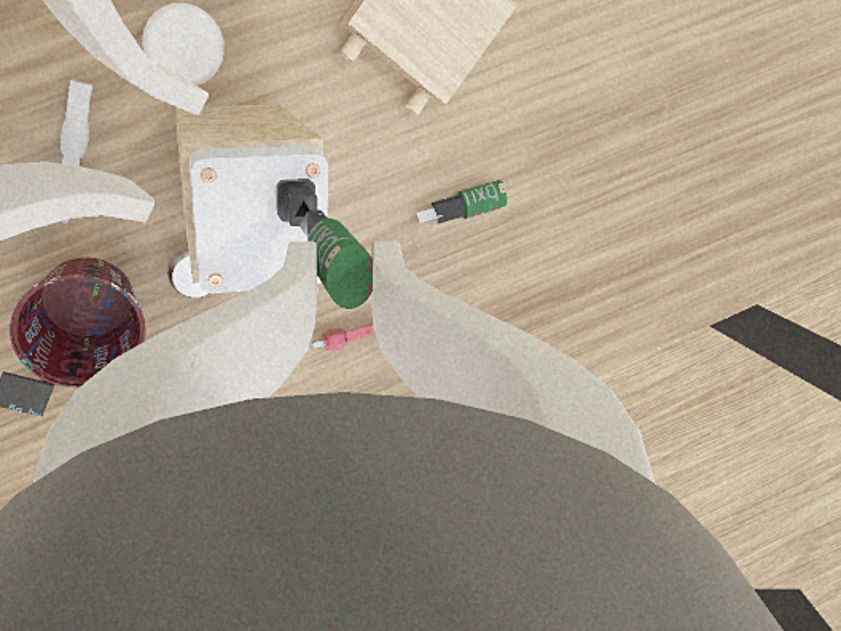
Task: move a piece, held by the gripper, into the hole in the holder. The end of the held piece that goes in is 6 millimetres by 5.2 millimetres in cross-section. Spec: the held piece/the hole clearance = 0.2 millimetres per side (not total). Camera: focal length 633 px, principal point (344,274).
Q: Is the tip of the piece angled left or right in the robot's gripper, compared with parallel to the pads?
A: left
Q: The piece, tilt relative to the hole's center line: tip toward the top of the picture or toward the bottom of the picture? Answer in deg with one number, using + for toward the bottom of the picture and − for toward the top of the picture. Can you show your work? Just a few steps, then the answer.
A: Tip at (308,220)
50 mm back along its center line: (348,273)
If it were straight, that would be at (349,278)
The difference has a component of 4.8 px toward the top of the picture
At about 3.63 px/mm, that's 4.8 / 3.63 = 1.3 mm
Its rear end leans asin(1.3 / 50) = 1° that way, so its tip points toward the bottom of the picture
Final answer: 1
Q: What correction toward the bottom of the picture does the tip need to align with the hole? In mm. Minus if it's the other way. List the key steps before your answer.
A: Tip at (308,220), hole at (304,211)
Gap along the axis ≈ 6.4 mm
Pushed straight in, it lands at (304,214)
Its miss has a component of 3.7 px toward the bottom of the picture
Scale that way ≈ 2.88 px/mm
Offset = 3.7 / 2.88 = 1.3 mm
Final answer: -1.3
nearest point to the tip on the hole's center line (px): (308,216)
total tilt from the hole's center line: 2°
